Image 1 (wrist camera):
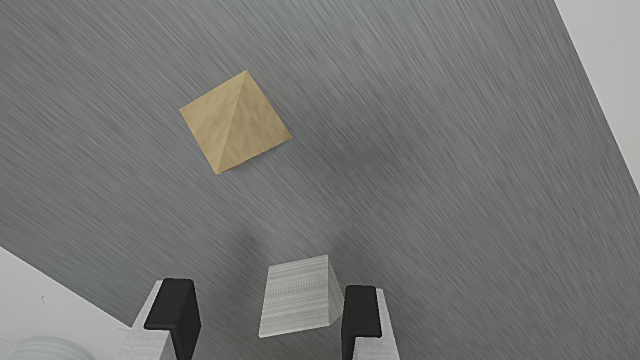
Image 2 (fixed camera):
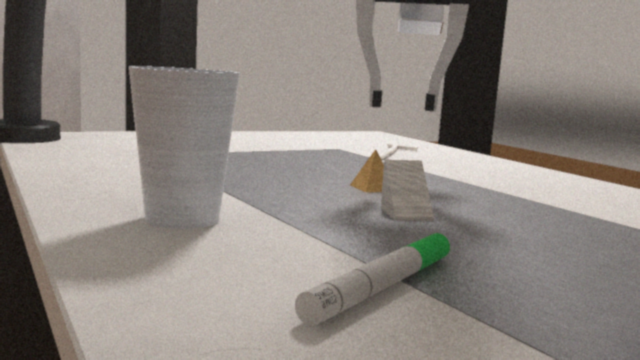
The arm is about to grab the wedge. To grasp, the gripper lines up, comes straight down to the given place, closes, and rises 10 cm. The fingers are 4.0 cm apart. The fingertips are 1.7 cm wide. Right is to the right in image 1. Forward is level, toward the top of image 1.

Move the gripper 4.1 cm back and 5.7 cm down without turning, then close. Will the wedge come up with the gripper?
No
